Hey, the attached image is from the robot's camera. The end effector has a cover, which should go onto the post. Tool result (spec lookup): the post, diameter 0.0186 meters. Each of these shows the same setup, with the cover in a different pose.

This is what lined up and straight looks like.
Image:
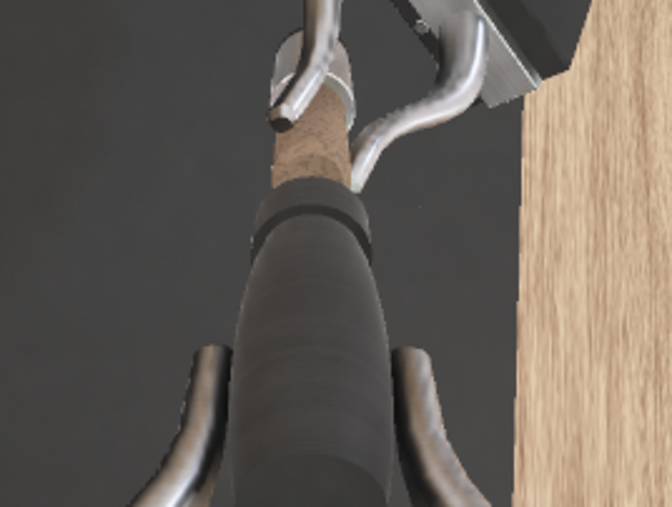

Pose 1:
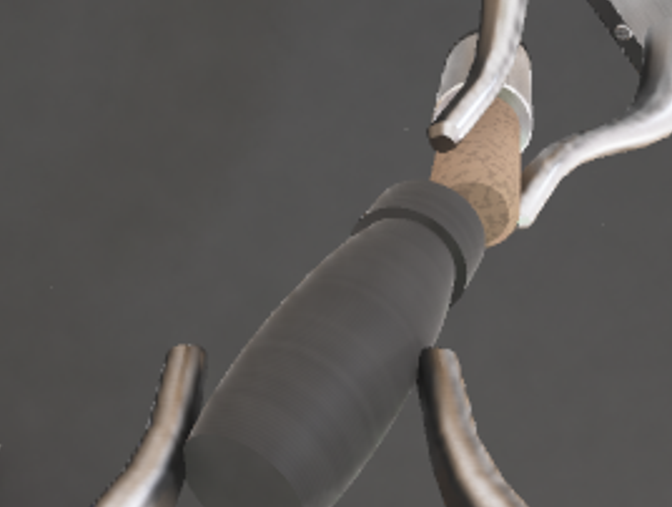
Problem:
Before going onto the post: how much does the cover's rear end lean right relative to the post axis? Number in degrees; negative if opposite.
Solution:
-13.8
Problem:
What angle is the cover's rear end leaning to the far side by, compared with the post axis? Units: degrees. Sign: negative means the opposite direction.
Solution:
+1.8
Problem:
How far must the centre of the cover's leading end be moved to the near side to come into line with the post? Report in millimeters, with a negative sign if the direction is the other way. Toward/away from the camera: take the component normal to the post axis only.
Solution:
+3
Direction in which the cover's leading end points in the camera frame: [0.49, -0.45, 0.75]

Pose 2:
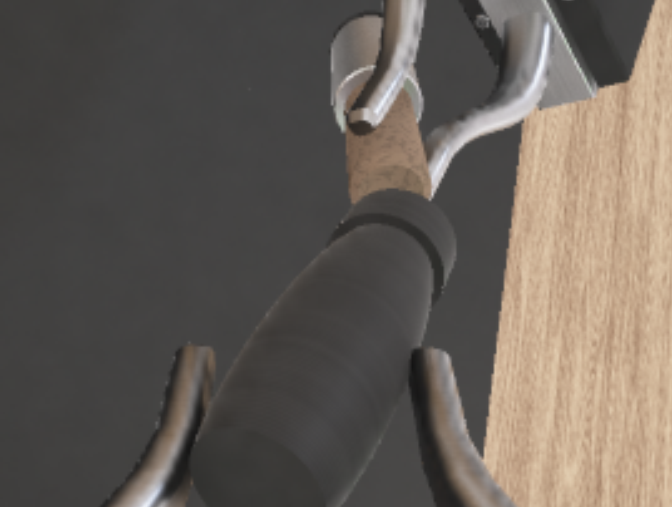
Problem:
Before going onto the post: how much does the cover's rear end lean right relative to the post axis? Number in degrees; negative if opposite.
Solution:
-18.8
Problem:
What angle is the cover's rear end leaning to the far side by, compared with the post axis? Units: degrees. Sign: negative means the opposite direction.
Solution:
-10.4
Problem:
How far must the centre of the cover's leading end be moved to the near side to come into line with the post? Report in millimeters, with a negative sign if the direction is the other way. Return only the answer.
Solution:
0
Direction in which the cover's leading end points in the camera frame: [0.39, -0.40, 0.83]

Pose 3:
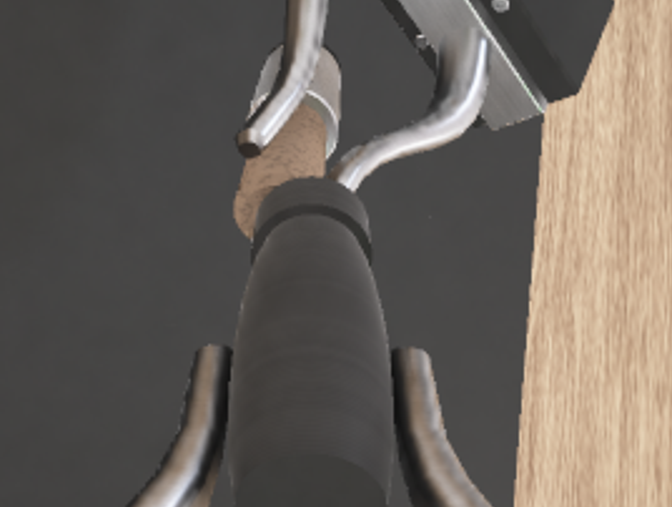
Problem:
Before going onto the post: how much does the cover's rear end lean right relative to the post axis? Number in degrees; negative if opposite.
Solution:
+2.6
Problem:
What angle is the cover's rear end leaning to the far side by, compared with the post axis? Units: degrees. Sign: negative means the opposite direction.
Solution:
-0.8
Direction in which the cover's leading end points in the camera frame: [0.04, -0.47, 0.88]

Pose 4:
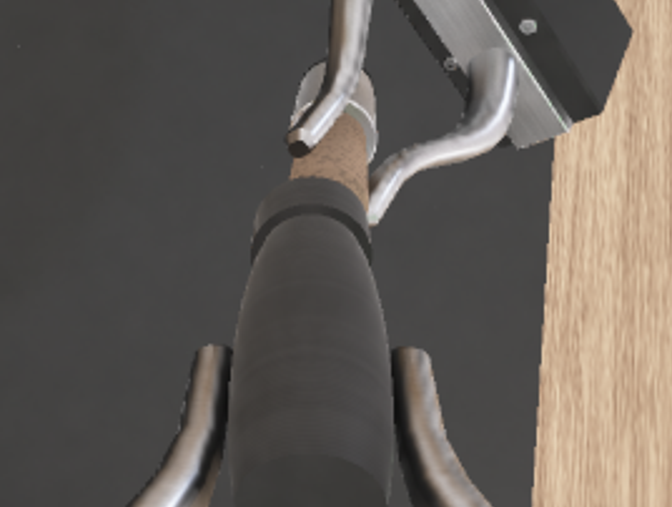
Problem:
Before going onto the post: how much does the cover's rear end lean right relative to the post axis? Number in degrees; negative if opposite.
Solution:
+3.4
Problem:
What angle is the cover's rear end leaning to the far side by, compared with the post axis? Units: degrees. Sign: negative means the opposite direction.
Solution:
+3.2
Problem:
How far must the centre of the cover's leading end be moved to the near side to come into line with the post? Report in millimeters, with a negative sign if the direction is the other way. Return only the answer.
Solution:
-1
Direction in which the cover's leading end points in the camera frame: [0.04, -0.47, 0.88]

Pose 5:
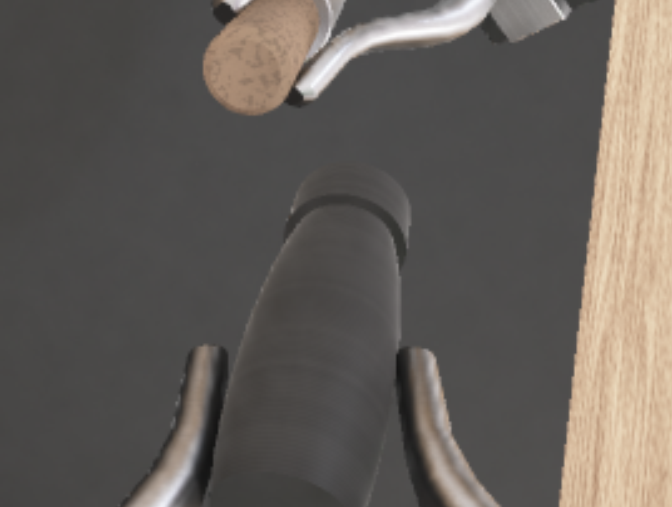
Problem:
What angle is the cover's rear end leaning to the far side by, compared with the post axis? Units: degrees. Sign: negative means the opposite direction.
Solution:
+6.4
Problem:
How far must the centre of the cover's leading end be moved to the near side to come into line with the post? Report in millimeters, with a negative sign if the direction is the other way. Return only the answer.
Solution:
+16
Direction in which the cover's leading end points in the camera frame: [0.20, -0.55, 0.81]

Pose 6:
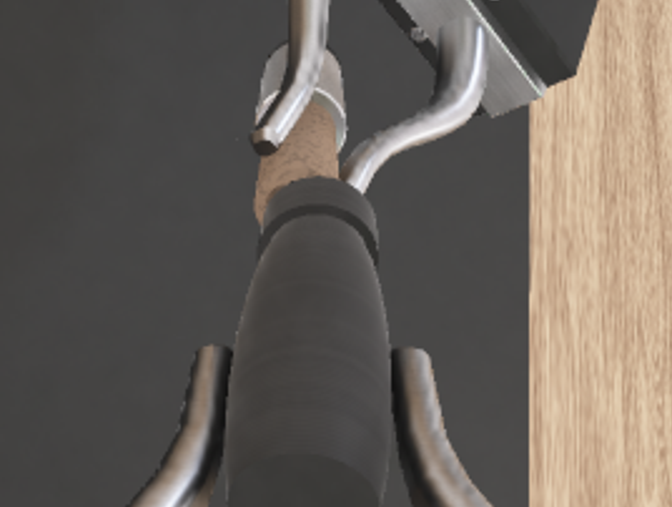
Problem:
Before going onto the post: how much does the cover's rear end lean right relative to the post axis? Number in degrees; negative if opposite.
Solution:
-2.1
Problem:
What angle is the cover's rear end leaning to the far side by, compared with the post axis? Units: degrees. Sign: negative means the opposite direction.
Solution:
+0.1
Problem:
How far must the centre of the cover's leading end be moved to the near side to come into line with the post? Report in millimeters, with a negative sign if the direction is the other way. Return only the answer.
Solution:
0
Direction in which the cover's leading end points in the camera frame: [0.07, -0.47, 0.88]

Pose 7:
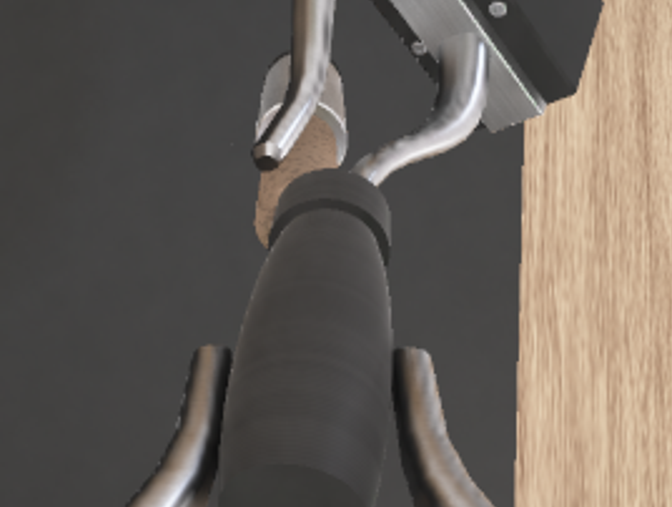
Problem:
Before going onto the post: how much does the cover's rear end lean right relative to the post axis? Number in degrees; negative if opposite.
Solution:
-5.4
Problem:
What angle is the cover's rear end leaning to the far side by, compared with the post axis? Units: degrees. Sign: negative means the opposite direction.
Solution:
+3.0
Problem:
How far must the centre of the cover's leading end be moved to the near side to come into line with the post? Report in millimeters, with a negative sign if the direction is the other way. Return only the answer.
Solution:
-5
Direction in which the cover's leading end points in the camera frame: [0.13, -0.51, 0.85]
